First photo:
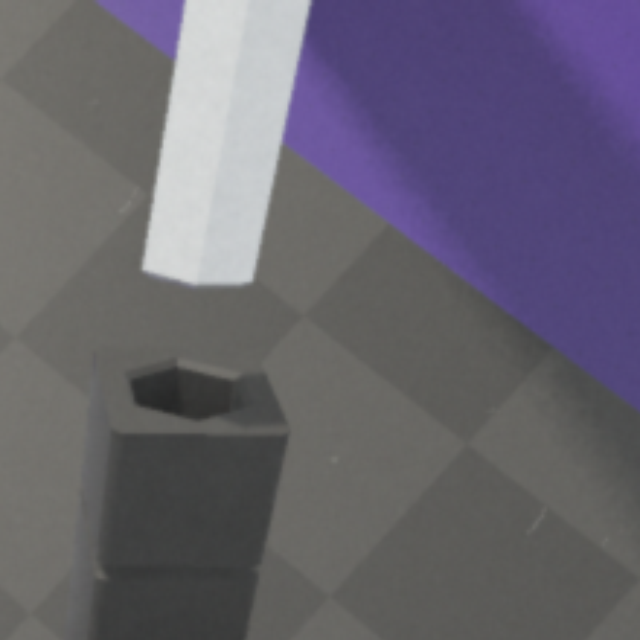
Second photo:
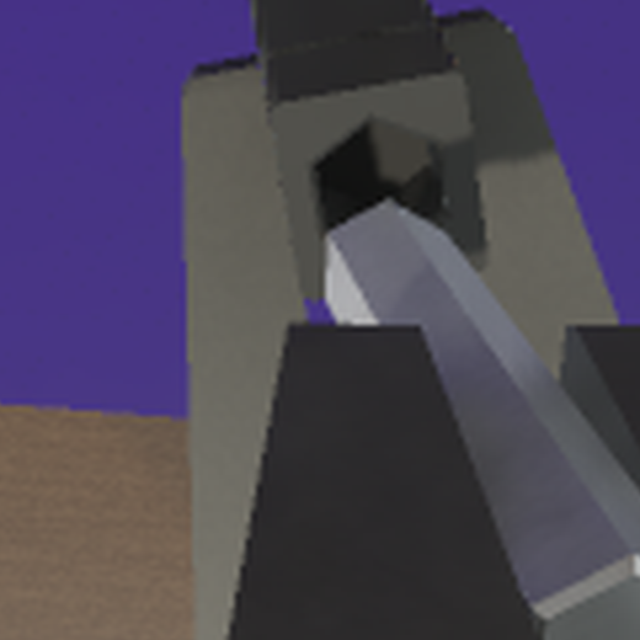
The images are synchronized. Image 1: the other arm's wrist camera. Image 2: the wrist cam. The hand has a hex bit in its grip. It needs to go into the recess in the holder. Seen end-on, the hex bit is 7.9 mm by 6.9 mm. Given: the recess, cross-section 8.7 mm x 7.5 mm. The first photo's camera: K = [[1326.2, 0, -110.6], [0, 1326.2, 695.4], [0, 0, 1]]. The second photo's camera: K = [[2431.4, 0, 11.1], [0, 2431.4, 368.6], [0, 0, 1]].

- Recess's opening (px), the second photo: (381, 189)
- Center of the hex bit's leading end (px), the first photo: (196, 275)
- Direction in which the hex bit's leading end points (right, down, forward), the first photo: [-0.06, 0.84, 0.54]
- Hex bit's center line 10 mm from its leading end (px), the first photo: (226, 109)
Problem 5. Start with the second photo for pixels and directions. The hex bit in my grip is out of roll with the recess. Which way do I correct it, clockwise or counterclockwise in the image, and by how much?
Counterclockwise, by 11.6°.
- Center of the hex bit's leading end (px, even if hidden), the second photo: (384, 263)
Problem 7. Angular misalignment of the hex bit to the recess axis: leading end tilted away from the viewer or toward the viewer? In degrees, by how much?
Away, 6.3°
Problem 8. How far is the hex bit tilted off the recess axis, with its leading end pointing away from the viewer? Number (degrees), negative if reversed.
6.3
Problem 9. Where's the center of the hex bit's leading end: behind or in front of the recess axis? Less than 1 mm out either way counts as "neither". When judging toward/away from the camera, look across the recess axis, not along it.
Behind
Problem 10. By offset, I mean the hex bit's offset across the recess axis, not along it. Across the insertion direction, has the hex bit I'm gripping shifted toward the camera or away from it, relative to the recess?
It has shifted away from the camera.
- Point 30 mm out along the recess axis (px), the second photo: (437, 380)
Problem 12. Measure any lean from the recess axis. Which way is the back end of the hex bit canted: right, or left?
It's canted right.
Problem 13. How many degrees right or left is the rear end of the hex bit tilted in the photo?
4.2° right.
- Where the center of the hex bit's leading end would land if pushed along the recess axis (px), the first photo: (178, 398)
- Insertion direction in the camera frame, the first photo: [0.00, 0.77, 0.64]
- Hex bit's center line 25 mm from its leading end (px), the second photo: (455, 380)
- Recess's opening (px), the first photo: (187, 388)
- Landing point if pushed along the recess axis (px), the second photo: (370, 214)
